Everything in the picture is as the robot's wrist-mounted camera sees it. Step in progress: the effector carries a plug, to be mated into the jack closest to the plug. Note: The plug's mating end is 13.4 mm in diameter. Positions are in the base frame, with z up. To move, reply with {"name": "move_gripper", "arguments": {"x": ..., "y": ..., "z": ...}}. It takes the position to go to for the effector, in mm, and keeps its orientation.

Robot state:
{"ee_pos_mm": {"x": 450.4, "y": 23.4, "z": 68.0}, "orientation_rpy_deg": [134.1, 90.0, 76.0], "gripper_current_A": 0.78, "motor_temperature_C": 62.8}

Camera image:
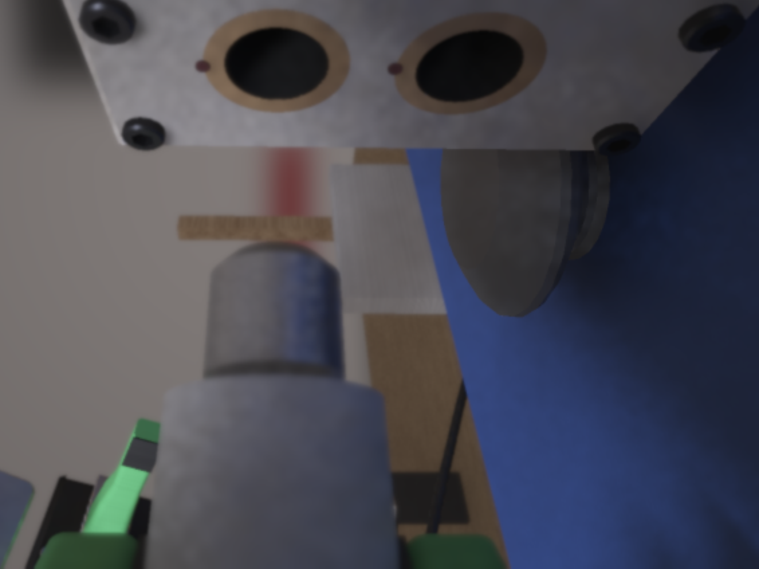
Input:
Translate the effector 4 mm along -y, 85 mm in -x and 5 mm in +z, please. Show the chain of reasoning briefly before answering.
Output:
Now at {"x": 450.4, "y": 23.4, "z": 68.0}
Move by {"x": -85.0, "y": -4.0, "z": 5.0}
x: 450.4 - 85.0 = 365.4
y: 23.4 - 4.0 = 19.4
z: 68.0 + 5.0 = 73.0
So: {"name": "move_gripper", "arguments": {"x": 365.4, "y": 19.4, "z": 73.0}}
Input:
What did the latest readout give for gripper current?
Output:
0.78 A
